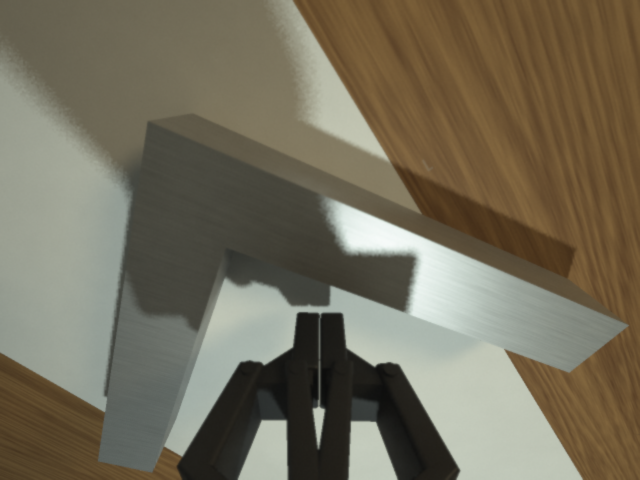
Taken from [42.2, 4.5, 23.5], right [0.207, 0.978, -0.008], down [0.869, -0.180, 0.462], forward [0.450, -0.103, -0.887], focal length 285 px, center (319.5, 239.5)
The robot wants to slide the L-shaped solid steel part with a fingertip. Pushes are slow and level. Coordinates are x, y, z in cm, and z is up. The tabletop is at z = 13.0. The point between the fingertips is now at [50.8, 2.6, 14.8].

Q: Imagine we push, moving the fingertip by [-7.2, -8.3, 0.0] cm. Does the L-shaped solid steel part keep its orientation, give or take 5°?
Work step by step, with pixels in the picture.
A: The push goes from [319, 332] to [28, 212].
In the picture, it goes mostly left.
The center of mass is at [273, 306]. Projected to the push's height, it's at [271, 313].
The push's line passes through the center of mass.
Pushing left, through the center of mass, slides it with almost no turn.
Answer: Yes

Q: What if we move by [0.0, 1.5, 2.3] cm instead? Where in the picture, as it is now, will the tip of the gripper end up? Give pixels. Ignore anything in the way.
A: [362, 377]
